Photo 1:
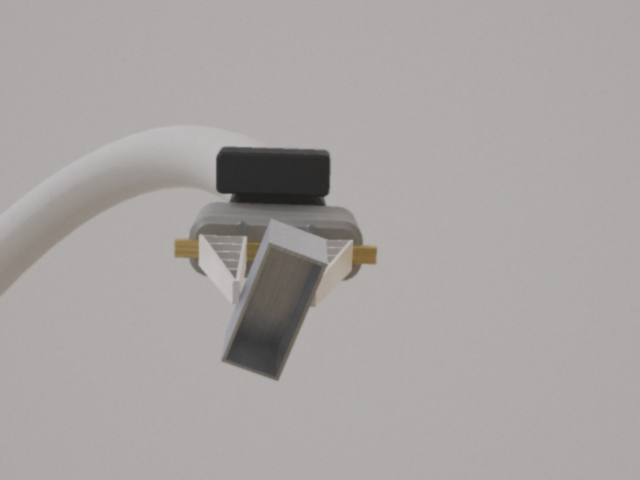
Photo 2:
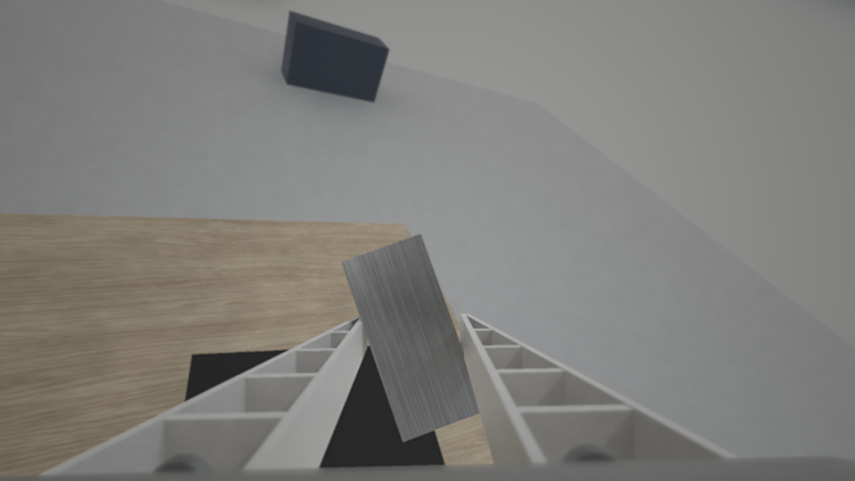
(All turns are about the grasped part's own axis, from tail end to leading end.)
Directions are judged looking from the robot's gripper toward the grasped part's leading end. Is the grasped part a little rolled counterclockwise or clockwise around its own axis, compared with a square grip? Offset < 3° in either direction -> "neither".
Counterclockwise

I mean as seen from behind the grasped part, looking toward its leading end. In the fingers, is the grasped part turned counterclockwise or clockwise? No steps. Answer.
Counterclockwise

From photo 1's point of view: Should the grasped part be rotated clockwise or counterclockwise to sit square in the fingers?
Counterclockwise

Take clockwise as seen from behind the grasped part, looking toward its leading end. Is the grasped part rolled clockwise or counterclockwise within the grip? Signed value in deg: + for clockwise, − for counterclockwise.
-19
